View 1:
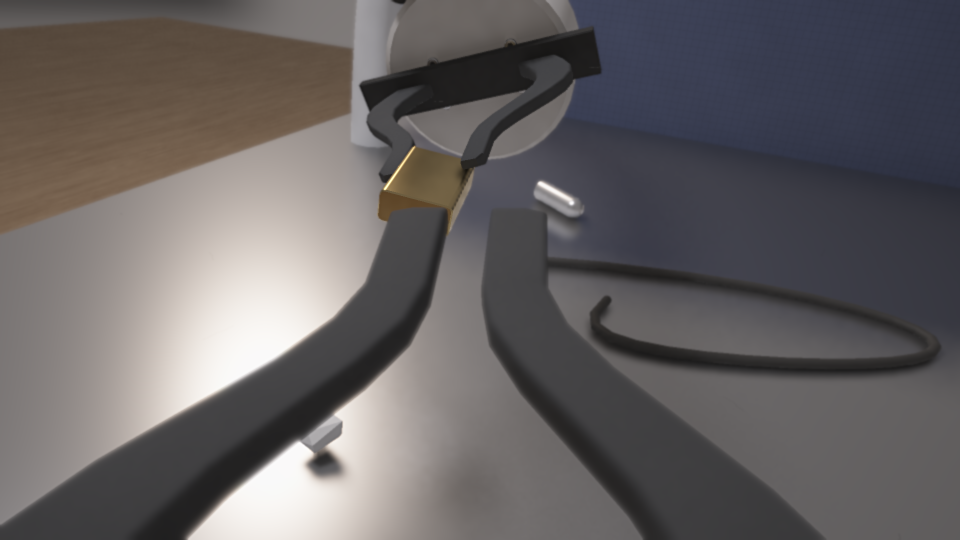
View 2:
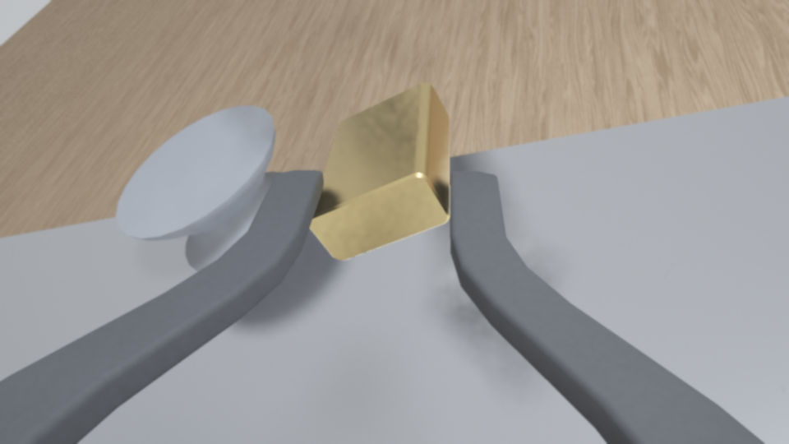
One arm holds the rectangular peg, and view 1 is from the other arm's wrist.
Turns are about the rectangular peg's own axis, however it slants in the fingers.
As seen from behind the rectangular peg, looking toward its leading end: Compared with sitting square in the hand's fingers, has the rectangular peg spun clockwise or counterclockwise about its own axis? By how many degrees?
27 degrees counterclockwise
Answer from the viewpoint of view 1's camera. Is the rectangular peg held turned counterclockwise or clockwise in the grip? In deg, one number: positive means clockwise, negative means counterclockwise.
27
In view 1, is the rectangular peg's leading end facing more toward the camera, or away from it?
Toward
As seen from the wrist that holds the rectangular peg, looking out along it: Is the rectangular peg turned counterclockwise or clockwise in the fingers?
Counterclockwise
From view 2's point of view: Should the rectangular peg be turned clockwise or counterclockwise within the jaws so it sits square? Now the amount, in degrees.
27 degrees clockwise
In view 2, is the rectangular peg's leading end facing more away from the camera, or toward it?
Away
